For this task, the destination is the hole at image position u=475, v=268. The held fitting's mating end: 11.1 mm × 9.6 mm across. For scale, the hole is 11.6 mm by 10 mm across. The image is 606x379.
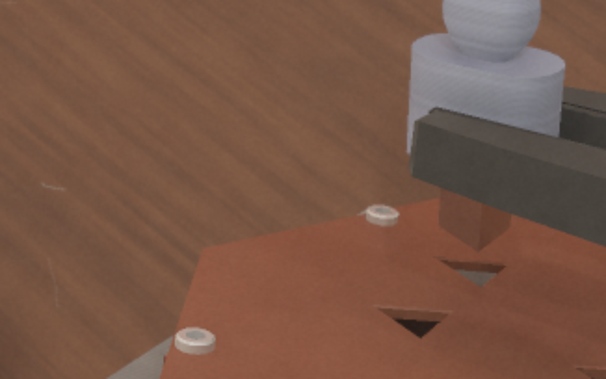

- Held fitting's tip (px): (475, 236)
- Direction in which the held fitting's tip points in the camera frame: [-0.10, 0.90, 0.42]
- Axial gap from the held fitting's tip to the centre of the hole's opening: 11.1 mm
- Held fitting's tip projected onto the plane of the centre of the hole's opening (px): (465, 301)
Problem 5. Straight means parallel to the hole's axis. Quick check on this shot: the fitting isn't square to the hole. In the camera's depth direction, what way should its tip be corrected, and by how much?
Toward the camera, 2°
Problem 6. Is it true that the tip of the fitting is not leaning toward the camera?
Yes
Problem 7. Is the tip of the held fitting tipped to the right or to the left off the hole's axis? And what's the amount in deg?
Right, 5°
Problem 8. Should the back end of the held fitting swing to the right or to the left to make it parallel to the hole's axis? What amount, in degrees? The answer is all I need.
Right, 5°
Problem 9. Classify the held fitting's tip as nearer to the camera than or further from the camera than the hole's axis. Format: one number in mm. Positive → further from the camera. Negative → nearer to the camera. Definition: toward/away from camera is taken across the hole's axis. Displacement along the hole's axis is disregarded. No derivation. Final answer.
-13.7
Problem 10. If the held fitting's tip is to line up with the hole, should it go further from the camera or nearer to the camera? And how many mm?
Further, 13.7 mm
